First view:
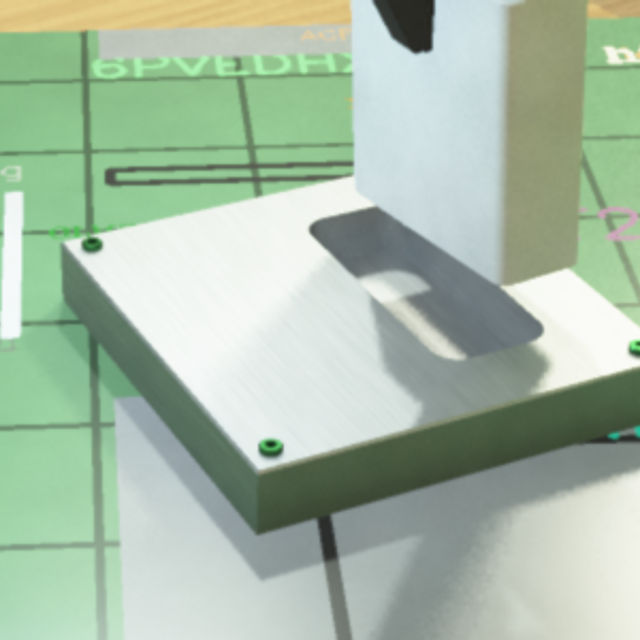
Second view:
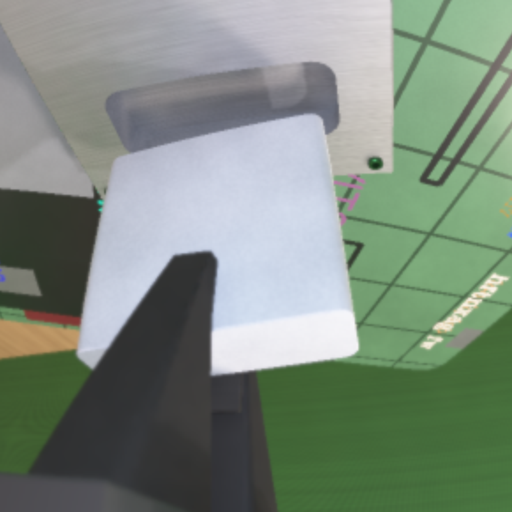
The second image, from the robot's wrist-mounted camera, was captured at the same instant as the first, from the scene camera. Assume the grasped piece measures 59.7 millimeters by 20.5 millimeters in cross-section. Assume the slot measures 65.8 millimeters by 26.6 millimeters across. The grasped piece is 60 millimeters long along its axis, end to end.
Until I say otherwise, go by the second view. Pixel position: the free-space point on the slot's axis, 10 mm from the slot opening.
(216, 134)
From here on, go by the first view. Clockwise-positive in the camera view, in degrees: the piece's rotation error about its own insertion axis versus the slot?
-3°
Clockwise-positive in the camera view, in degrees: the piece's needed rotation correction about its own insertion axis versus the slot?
3°
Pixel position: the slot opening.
(422, 277)
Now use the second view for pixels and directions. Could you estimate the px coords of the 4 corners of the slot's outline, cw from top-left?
(98, 95), (334, 59), (341, 134), (130, 160)
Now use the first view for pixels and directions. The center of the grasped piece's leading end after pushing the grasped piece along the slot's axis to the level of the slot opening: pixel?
(458, 270)
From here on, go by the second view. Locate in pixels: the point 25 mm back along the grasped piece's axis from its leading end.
(217, 227)
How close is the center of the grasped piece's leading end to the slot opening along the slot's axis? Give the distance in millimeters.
11.2 mm
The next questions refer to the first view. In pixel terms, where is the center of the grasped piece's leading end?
(461, 225)
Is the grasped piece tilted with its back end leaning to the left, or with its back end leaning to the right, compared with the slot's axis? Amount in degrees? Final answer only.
Left, 3°
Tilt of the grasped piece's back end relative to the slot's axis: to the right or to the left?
Left
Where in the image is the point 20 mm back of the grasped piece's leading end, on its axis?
(462, 138)
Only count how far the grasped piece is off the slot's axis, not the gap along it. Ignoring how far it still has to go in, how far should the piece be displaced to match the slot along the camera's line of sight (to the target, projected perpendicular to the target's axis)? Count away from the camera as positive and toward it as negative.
-3.7 mm
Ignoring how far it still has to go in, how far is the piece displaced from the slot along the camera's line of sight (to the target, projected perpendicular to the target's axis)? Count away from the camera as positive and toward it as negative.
+3.7 mm
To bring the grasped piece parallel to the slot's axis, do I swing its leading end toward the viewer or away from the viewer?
Away
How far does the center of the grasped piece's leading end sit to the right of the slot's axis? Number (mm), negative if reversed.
7.8
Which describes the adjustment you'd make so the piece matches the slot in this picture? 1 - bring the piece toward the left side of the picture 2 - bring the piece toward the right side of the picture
1
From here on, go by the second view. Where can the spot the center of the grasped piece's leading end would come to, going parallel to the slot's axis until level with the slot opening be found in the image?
(224, 134)
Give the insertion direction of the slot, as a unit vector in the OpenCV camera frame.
[0.00, -0.88, 0.47]
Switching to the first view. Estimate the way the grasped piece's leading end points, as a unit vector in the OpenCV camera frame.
[0.05, 0.84, 0.54]
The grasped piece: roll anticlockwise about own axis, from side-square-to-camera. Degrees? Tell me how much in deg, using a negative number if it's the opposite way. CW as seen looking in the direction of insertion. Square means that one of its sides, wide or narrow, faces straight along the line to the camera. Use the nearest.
34
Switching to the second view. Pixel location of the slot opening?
(220, 111)
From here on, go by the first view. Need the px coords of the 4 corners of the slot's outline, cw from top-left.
(297, 223), (401, 199), (556, 335), (445, 364)
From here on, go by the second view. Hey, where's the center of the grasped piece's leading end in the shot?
(220, 160)
